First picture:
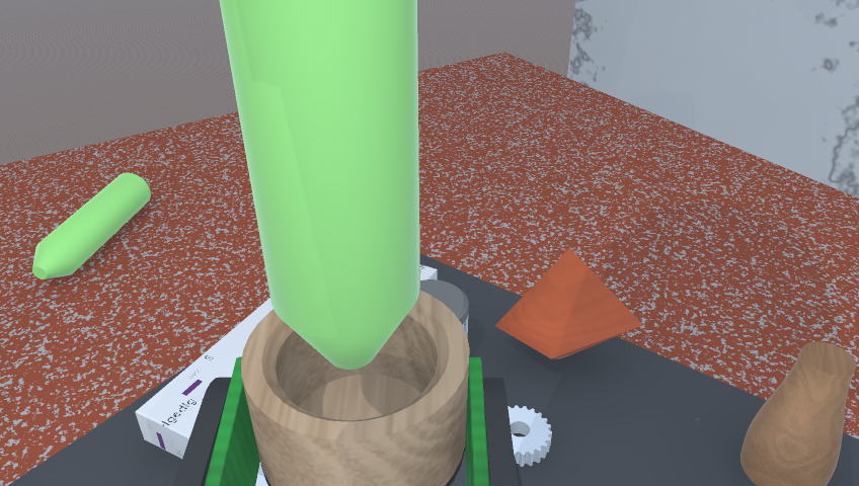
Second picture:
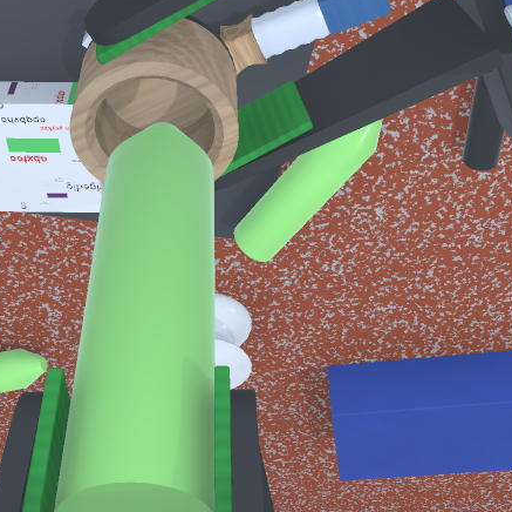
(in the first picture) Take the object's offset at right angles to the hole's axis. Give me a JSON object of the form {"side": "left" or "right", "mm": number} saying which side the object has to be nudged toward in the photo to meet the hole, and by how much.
{"side": "right", "mm": 0.8}
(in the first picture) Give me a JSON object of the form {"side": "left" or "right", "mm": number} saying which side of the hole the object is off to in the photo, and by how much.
{"side": "left", "mm": 0.8}
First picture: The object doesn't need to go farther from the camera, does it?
Yes, it does.
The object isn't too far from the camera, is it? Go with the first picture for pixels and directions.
No, it isn't.
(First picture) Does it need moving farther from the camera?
Yes.
